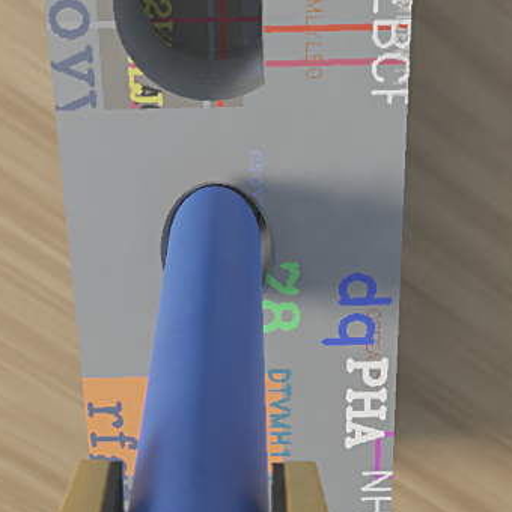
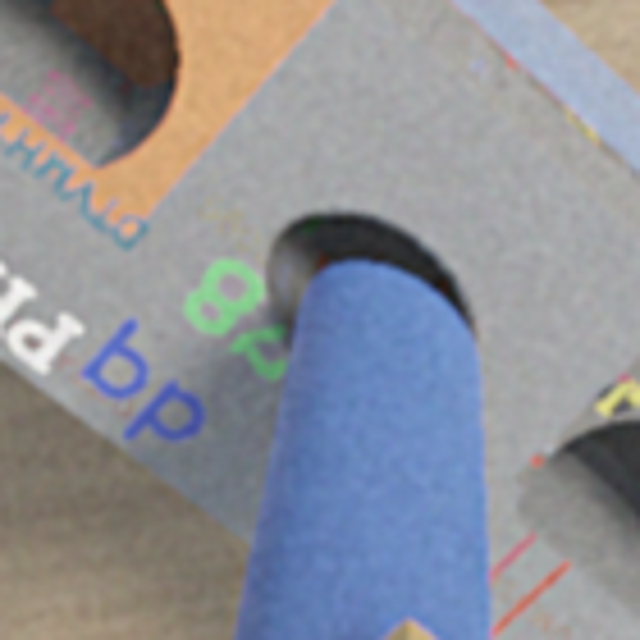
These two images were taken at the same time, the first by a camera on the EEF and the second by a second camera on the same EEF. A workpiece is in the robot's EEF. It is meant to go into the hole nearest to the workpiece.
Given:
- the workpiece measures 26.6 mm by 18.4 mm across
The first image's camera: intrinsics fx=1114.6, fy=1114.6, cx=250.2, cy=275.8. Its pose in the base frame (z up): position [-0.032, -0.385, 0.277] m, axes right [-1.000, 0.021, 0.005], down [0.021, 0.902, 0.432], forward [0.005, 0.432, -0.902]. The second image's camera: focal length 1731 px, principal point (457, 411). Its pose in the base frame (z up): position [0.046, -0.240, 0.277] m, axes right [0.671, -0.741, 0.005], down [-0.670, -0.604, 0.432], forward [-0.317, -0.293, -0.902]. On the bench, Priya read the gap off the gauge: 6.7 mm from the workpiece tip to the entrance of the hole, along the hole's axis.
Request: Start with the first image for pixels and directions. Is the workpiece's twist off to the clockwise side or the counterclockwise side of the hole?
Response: clockwise
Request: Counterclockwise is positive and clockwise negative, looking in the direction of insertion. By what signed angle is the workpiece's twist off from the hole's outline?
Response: -2°
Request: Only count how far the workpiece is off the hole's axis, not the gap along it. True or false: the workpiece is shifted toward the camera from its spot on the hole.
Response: True
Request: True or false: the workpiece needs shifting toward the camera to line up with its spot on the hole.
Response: False
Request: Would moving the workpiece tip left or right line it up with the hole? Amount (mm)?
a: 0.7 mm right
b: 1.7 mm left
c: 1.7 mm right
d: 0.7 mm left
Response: a
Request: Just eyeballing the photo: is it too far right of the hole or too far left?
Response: It's too far left.
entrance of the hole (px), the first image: (218, 253)
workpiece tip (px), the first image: (215, 248)
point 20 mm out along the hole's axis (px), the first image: (215, 296)
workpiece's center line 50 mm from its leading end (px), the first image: (207, 377)
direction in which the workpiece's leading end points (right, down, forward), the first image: [0.00, -0.43, 0.90]
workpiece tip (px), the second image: (391, 346)
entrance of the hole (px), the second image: (367, 308)
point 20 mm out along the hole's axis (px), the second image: (360, 371)
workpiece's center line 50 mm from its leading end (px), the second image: (376, 542)
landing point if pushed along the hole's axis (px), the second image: (392, 326)
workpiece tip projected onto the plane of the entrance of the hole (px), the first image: (215, 235)
